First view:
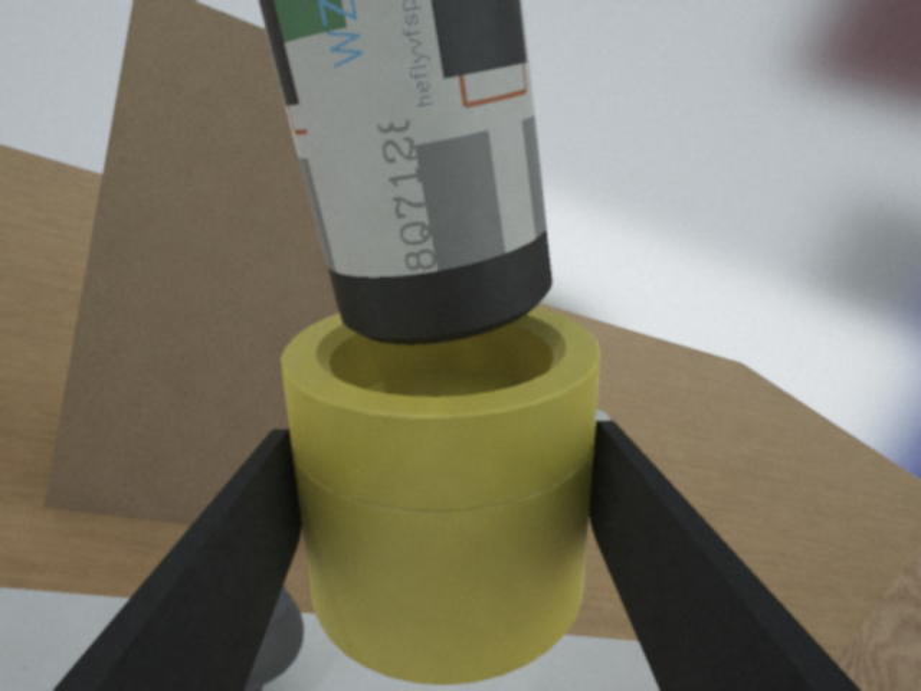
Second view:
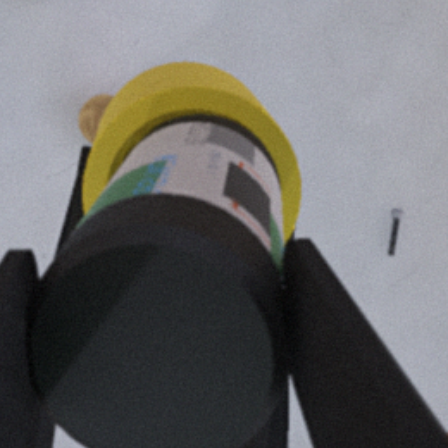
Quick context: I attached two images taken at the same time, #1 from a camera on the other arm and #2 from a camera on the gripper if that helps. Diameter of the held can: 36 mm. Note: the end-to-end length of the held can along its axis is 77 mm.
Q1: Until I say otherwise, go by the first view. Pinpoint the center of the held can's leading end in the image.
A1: (448, 304)
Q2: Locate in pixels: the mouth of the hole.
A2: (441, 342)
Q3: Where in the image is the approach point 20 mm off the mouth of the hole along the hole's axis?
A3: (438, 222)
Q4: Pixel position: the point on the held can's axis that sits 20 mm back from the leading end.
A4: (426, 186)
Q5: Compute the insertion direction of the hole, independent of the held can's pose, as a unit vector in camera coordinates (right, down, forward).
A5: [0.02, 0.93, 0.37]
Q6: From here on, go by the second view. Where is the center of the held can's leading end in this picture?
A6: (201, 188)
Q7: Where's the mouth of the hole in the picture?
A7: (192, 194)
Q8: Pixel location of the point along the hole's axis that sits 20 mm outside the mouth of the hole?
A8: (198, 222)
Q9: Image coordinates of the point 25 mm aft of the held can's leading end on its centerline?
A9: (190, 225)
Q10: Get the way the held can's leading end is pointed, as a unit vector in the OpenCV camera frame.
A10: [0.10, -0.20, 0.97]
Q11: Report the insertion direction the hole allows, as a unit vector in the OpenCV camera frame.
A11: [-0.05, -0.19, 0.98]
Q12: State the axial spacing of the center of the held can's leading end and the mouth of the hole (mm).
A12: 5.5 mm
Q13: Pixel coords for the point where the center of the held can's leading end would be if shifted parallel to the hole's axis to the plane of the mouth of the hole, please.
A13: (200, 182)
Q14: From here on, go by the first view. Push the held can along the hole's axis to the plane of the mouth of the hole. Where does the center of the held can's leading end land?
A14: (448, 335)
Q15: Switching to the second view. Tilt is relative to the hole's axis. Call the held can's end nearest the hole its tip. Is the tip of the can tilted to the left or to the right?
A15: The tip is tilted to the right.
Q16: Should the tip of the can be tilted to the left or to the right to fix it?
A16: The tip should be tilted to the left.
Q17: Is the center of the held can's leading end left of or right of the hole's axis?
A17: Right
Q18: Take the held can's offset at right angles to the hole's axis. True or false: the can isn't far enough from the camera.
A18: True
